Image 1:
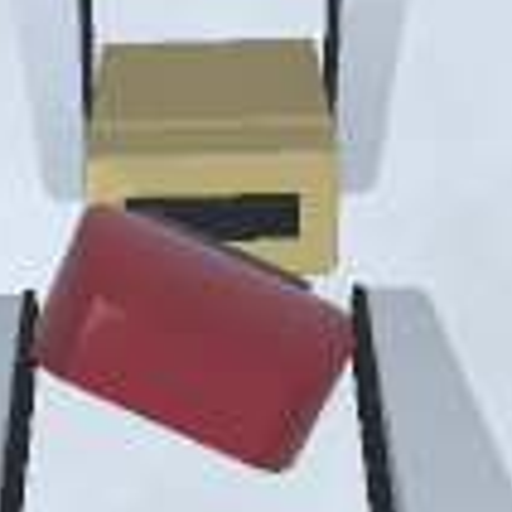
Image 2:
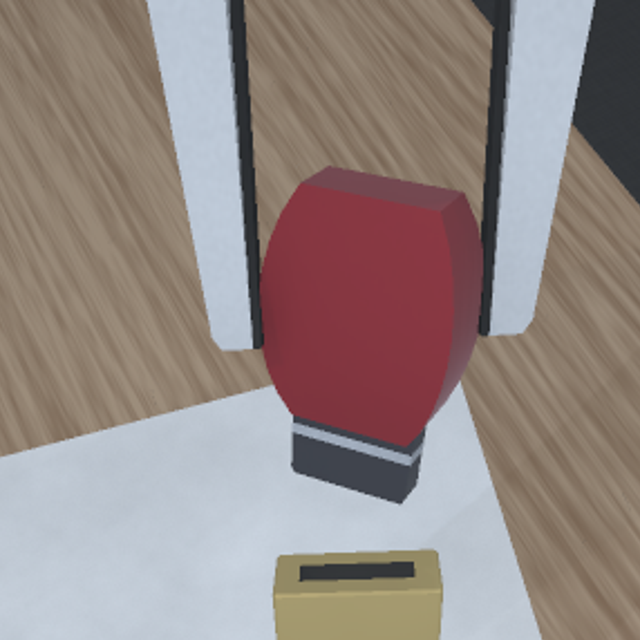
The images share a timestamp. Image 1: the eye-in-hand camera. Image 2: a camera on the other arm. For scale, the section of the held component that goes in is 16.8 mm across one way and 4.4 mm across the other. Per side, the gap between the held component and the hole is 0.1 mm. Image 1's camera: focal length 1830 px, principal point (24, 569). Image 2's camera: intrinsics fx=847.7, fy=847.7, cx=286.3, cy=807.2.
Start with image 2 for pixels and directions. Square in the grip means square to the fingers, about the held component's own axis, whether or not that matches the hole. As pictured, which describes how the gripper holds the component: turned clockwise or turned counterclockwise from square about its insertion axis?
It's held turned clockwise from square.
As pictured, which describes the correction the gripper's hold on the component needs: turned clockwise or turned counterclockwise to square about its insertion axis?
It needs to be turned counterclockwise.
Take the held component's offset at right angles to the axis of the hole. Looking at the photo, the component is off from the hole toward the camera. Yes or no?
Yes
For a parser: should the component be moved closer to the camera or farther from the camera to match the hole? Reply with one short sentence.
It should be moved farther from the camera.
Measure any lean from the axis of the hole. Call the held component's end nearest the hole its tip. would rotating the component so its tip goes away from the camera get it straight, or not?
no
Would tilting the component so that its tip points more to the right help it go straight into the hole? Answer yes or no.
yes
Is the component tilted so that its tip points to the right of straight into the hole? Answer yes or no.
no
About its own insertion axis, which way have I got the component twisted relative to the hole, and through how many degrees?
Clockwise, through 24 degrees.
